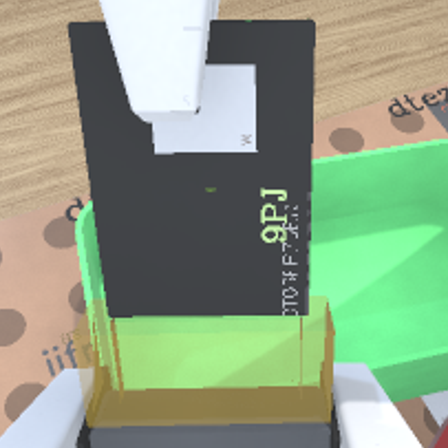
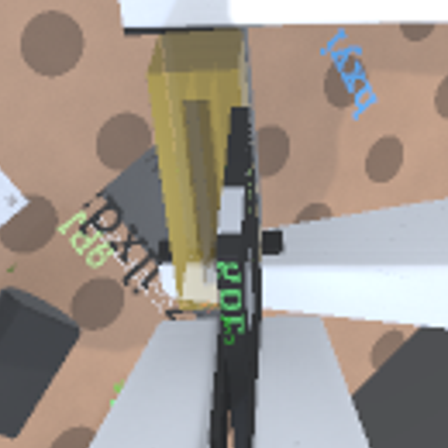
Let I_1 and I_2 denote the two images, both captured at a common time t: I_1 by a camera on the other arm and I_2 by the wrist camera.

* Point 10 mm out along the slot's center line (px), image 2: [201, 240]
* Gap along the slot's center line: 3 mm
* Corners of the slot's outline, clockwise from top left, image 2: [184, 103], [208, 102], [227, 283], [205, 284]
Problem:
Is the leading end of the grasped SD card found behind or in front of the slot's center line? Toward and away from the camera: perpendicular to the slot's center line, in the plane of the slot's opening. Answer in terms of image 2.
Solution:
In front
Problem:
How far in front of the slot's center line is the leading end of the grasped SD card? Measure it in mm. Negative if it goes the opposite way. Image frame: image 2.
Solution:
2
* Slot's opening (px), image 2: [206, 198]
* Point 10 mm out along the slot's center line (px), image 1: [202, 241]
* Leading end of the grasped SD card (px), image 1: [209, 313]
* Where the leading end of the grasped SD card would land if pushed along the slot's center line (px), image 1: [210, 332]
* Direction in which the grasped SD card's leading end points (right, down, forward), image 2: [-0.04, -0.52, 0.85]
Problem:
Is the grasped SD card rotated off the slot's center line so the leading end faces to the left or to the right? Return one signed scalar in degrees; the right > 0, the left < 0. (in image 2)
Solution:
0
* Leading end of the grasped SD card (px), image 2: [247, 201]
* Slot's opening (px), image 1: [206, 314]
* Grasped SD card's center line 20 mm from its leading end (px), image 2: [241, 295]
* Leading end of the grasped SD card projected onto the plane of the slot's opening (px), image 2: [248, 190]
